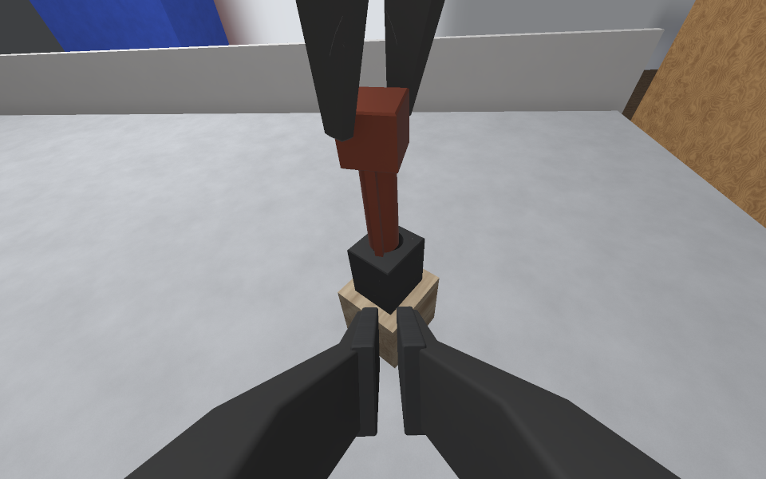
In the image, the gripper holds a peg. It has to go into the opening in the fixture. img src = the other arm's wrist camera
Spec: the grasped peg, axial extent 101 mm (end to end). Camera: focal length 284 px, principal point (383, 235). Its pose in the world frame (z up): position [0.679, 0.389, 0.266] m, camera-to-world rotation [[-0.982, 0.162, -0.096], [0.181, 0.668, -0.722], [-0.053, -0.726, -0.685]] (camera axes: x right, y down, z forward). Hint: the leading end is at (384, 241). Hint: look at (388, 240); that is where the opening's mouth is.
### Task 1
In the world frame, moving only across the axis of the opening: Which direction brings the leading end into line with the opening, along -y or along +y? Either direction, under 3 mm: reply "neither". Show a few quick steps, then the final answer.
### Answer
Move right ≈ 3.5 mm, along [-0.99, 0.15, 0.00]
Move to the far side ≈ 4.4 mm, along [-0.15, -0.99, 0.00]
y: 3.5 × 0.15 + 4.4 × -0.99 = -3.8 mm
Answer: -y
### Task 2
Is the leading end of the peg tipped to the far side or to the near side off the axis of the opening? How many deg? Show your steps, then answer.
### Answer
If it were straight, the peg would be seen about 46° from end-on
It's seen about 42° from end-on
Its top leans 46 - 42 = 4° to the near side, so its leading end points to the far side
Answer: 4° to the far side
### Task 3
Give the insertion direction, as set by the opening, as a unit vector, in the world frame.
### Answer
[0.00, 0.00, -1.00]
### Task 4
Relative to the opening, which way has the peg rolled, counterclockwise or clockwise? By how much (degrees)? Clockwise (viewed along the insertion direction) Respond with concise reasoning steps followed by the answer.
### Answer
Across its leading end, its midline runs from (369, 239) to (398, 243)
Matched to the opening, that would run from (372, 234) to (395, 247)
So it's rolled about 26° counterclockwise
Answer: 26° counterclockwise
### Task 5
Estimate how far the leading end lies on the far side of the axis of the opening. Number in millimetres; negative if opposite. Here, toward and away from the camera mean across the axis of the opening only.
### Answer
-4.4
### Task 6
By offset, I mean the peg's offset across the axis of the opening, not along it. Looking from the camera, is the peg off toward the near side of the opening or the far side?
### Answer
Near side
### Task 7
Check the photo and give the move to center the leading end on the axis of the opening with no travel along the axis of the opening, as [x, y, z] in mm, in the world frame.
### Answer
[-4.1, -3.9, 0.0]
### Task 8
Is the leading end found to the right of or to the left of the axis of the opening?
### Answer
Left
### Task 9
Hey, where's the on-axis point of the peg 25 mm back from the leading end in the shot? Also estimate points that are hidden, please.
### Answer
(381, 216)
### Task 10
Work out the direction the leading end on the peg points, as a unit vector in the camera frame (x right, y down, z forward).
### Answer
[0.06, 0.69, 0.72]
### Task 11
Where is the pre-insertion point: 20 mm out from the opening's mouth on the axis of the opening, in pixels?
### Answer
(387, 220)
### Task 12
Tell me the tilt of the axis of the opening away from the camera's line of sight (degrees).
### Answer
46
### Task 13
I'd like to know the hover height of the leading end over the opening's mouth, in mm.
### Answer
3.6
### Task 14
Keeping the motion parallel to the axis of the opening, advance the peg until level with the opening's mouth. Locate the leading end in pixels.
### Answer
(384, 244)
